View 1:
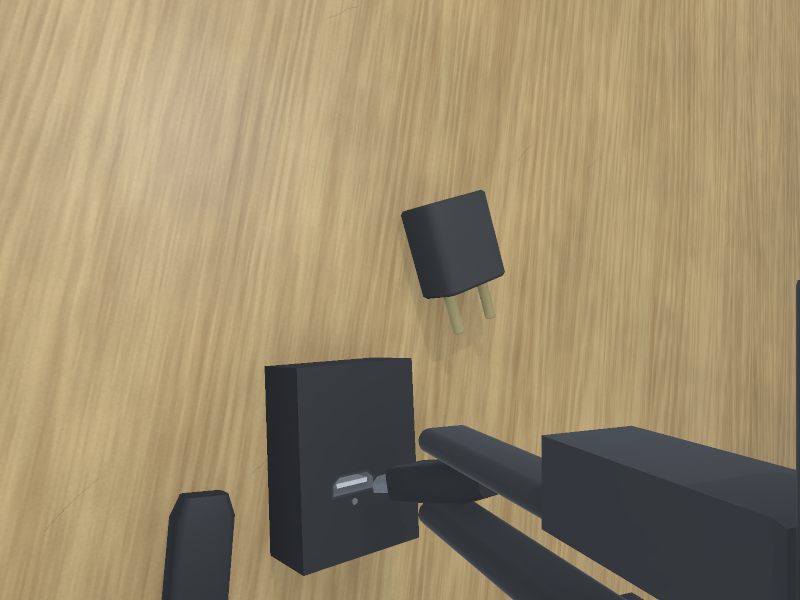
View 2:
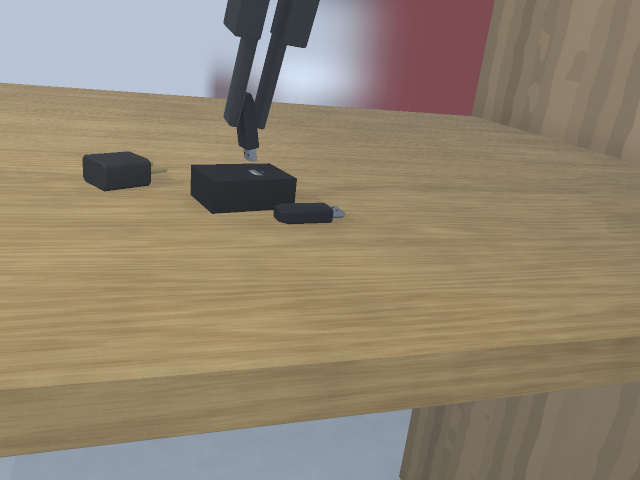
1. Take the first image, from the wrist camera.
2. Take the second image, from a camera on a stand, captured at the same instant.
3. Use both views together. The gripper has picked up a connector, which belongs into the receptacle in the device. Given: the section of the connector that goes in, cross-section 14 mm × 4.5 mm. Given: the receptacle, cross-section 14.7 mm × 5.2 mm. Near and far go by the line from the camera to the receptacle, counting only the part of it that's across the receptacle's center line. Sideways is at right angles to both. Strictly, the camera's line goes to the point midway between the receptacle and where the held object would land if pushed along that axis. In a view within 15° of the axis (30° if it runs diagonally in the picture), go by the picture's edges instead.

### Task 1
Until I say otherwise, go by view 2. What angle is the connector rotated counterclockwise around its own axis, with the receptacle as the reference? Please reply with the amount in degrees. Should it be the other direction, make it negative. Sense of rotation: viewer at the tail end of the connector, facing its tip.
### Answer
0
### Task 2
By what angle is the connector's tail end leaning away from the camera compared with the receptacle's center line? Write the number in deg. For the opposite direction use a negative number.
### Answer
-4
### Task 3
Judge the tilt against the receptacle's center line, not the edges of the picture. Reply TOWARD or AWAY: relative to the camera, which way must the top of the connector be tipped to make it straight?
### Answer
AWAY
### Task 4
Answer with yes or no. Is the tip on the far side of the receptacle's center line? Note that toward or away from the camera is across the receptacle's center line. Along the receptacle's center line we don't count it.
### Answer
Yes
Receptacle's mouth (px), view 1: x=353, y=483
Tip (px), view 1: x=390, y=480
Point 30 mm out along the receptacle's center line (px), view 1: x=416, y=503
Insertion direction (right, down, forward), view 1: [-0.62, 0.06, 0.78]
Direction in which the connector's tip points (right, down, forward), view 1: [-0.60, 0.24, 0.76]
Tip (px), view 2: x=250, y=159
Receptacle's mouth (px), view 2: x=255, y=172
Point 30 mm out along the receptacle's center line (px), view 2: x=258, y=128
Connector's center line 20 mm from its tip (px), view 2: x=247, y=130
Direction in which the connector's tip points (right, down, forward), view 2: [0.05, 0.90, 0.43]
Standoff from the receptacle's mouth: 7.0 mm
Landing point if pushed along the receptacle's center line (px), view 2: x=249, y=169
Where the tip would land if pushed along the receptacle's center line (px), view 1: x=377, y=476
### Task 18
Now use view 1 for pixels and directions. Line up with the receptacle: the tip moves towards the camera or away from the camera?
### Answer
Towards
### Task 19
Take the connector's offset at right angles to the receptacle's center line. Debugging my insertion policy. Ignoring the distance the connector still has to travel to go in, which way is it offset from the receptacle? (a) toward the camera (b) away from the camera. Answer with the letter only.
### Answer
b
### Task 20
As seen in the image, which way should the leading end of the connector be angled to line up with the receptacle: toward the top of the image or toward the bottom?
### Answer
top
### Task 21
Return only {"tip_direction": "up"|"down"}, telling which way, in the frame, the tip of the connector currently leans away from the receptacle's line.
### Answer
{"tip_direction": "down"}
